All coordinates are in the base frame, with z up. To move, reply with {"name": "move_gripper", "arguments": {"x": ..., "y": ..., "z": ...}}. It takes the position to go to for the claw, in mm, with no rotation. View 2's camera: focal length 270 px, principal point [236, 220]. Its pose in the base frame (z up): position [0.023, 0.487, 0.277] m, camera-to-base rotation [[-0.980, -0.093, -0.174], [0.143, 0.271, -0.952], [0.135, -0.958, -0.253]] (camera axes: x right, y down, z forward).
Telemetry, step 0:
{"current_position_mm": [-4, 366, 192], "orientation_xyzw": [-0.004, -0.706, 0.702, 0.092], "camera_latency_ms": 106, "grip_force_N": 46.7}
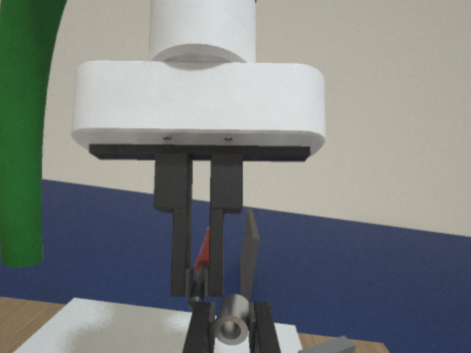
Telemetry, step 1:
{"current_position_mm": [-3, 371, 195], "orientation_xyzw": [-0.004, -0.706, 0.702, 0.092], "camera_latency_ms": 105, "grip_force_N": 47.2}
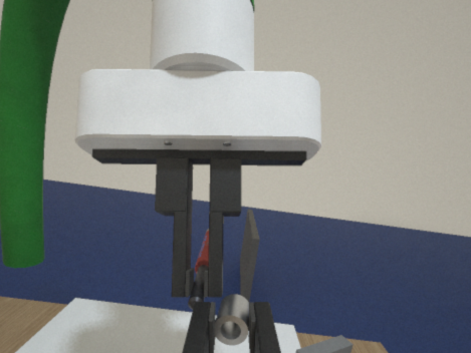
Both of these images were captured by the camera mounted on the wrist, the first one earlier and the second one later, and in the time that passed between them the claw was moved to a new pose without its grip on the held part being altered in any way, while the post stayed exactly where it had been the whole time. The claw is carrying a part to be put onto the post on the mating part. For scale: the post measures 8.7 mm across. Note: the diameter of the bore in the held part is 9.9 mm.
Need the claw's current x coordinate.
-3 mm
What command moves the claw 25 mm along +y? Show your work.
Now at [-3, 371, 195]
Move by [0, 25, 0]
x: -3 + 0 = -3
y: 371 + 25 = 396
z: 195 + 0 = 195
=> {"name": "move_gripper", "arguments": {"x": -3, "y": 396, "z": 195}}
